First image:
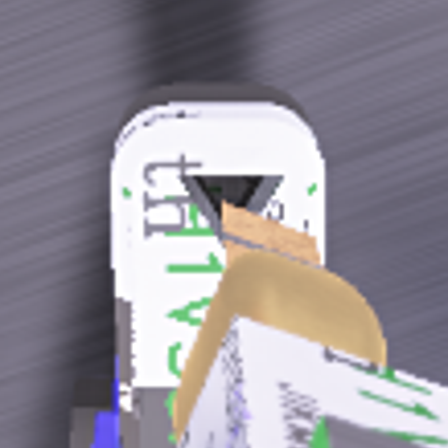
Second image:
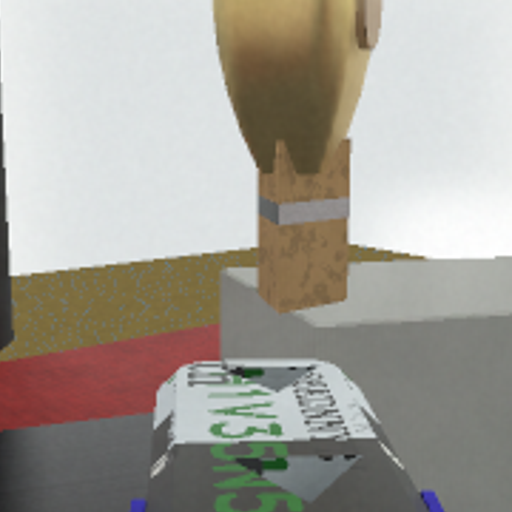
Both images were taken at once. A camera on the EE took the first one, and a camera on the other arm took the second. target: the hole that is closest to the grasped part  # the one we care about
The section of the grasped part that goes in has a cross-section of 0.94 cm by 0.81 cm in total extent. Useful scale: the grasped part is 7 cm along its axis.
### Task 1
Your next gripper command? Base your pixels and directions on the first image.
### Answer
Roll the grasped part 22 deg counterclockwise, as seen from its tail end. Move the grasped part 1.9 mm left and 1.4 mm closer to the camera. Then push it straight in.

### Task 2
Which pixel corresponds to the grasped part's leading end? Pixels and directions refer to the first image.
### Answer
(257, 243)

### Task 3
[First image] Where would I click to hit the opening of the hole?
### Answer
(232, 204)

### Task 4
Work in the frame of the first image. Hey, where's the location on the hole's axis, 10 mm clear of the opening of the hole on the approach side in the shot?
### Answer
(236, 240)

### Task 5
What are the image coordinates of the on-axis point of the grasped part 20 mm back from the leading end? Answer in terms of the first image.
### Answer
(270, 331)

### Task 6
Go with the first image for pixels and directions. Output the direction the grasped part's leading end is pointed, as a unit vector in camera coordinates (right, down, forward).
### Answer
[-0.08, -0.33, 0.94]

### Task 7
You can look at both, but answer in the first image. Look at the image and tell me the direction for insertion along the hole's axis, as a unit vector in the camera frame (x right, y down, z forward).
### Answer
[-0.08, -0.33, 0.94]

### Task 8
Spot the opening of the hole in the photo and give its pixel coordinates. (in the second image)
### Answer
(272, 375)

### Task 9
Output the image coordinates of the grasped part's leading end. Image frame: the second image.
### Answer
(294, 303)

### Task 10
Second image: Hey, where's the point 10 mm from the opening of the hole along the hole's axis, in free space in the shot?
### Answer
(272, 277)

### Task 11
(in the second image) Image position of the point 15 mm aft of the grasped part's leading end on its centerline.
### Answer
(295, 147)

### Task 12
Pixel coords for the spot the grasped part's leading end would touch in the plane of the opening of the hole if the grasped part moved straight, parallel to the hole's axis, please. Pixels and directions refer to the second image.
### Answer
(293, 377)

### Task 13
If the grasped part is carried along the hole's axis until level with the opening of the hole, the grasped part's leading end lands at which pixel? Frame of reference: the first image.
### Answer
(253, 215)

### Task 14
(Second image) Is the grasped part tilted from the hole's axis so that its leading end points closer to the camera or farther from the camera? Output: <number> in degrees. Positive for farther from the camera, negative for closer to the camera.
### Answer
0
